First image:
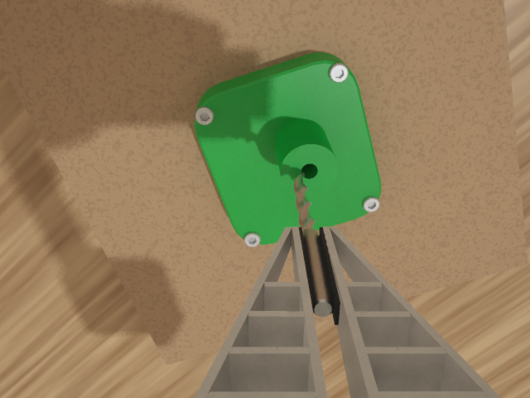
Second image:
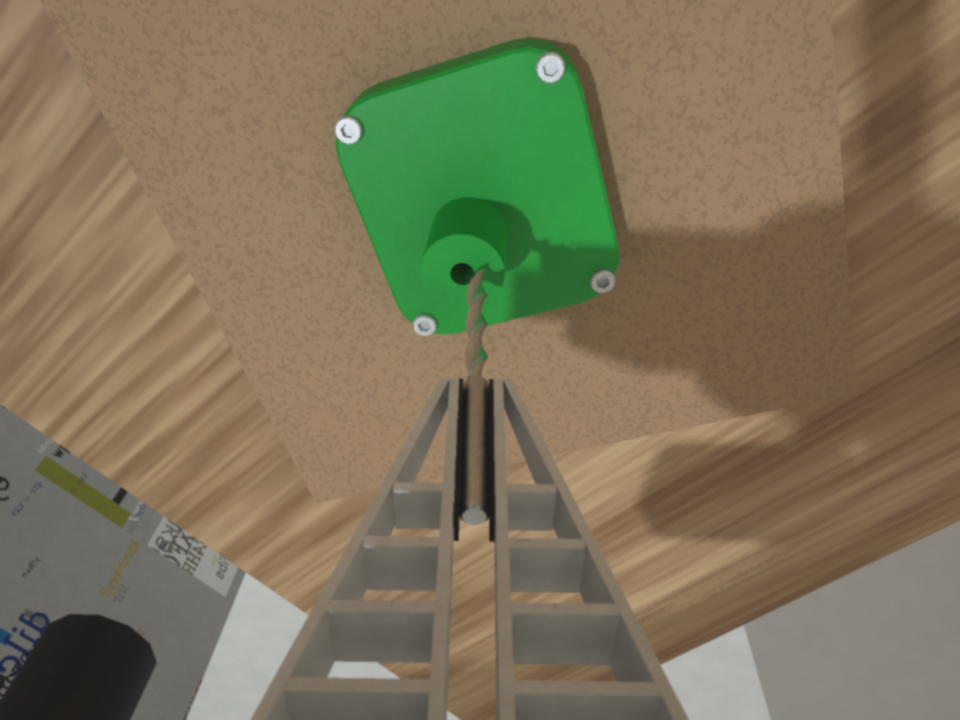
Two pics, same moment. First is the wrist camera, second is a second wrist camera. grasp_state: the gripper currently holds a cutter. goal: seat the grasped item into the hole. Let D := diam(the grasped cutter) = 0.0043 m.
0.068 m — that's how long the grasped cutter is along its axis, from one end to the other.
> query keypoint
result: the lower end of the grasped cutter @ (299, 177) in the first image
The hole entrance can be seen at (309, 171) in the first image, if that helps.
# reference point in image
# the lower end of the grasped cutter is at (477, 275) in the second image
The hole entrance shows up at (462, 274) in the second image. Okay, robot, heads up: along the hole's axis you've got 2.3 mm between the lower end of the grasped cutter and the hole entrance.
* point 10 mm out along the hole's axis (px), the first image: (313, 185)
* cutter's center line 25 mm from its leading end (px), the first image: (305, 213)
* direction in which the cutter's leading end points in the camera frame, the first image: [-0.01, -0.41, 0.91]
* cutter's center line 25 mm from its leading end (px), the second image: (476, 343)
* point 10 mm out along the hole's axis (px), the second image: (458, 295)
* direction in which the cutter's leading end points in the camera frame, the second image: [0.01, -0.60, 0.80]
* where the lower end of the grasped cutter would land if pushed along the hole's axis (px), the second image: (478, 270)
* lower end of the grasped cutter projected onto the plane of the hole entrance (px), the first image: (298, 174)

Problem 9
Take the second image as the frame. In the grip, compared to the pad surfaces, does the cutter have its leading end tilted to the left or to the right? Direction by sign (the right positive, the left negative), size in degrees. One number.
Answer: 0

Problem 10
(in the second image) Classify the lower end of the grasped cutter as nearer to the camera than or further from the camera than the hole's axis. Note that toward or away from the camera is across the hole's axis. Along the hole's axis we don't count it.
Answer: nearer

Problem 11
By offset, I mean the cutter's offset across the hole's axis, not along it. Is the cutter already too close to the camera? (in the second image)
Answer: Yes

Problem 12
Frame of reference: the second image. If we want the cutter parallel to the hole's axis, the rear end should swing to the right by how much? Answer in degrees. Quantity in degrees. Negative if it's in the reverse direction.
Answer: -3

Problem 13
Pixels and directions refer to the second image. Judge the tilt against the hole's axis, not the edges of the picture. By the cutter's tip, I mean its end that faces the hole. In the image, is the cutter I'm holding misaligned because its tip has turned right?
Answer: No

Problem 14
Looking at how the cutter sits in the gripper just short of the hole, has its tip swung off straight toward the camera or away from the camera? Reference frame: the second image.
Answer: Its tip has swung 4° toward the camera.

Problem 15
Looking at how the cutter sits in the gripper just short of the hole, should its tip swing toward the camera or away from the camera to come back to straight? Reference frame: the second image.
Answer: Its tip should swing 4° away from the camera.

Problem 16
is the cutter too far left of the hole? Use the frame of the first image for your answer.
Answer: yes

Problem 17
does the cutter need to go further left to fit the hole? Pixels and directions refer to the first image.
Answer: no
